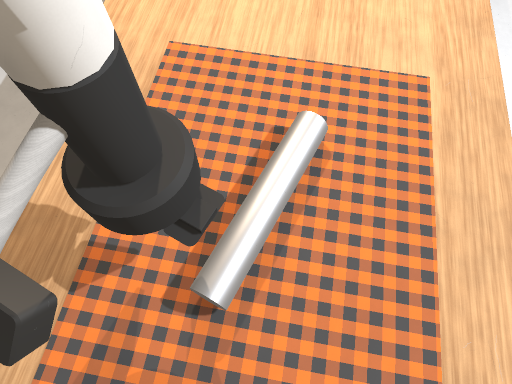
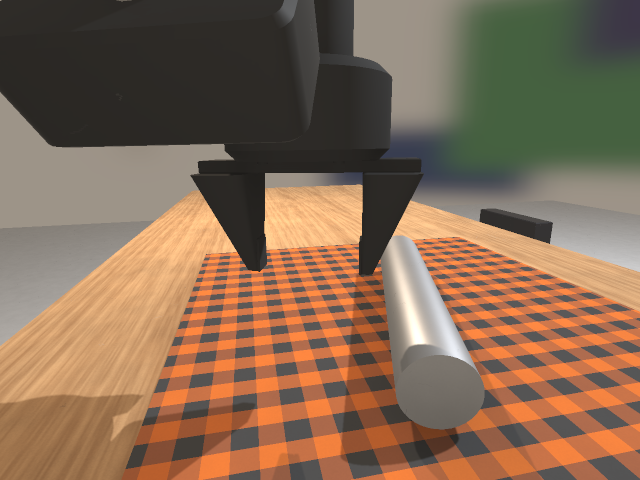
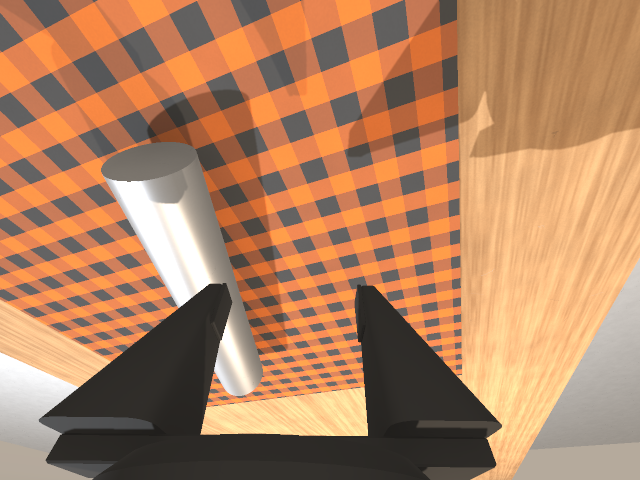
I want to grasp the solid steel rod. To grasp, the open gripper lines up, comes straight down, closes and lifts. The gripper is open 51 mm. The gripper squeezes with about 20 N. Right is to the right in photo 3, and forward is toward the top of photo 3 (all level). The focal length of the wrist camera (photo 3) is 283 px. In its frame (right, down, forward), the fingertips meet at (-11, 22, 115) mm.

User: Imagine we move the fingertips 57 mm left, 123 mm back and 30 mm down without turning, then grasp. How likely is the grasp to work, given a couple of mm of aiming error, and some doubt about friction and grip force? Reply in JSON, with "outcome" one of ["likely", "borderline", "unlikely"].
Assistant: {"outcome": "unlikely"}

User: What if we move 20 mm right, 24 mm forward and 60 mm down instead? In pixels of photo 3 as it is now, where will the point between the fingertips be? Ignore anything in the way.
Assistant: (338, 168)

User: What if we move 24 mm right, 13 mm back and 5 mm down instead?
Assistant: (348, 302)
